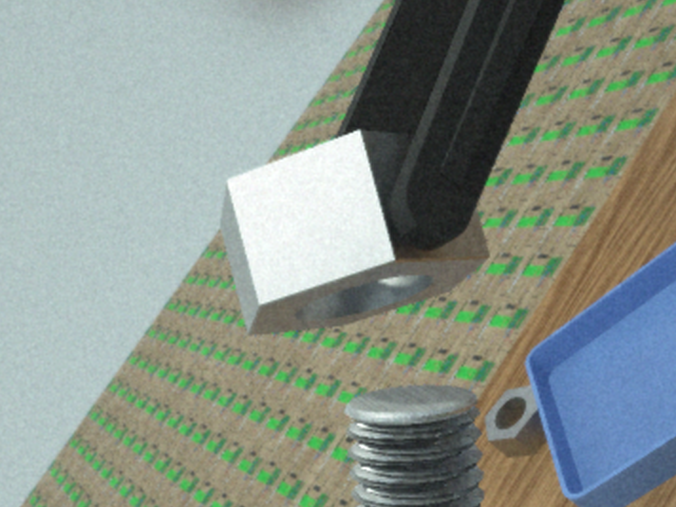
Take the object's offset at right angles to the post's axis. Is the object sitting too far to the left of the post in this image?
Yes

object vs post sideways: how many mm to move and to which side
5 mm, right

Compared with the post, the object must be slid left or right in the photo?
Right

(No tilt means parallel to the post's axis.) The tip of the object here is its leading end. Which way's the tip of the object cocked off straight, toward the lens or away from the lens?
Toward

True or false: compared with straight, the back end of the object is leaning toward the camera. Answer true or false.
false

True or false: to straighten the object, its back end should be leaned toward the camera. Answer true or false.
true

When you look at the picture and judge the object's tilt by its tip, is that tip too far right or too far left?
The tip is too far right.

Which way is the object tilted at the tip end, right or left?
Right

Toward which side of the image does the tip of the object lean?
Right
